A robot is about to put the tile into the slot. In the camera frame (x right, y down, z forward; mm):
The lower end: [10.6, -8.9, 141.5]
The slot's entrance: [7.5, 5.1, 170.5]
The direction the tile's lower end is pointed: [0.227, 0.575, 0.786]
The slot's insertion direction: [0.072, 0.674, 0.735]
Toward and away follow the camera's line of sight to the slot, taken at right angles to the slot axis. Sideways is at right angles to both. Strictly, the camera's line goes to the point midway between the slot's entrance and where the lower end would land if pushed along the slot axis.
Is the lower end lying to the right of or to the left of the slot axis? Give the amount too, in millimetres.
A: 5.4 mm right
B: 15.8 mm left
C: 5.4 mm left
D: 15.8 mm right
A
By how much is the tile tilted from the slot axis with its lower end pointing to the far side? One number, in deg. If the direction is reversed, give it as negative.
6
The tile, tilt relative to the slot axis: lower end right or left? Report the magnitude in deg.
right, 9 degrees
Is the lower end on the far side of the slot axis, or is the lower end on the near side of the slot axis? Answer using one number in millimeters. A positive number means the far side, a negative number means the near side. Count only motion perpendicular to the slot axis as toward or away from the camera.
-9.2
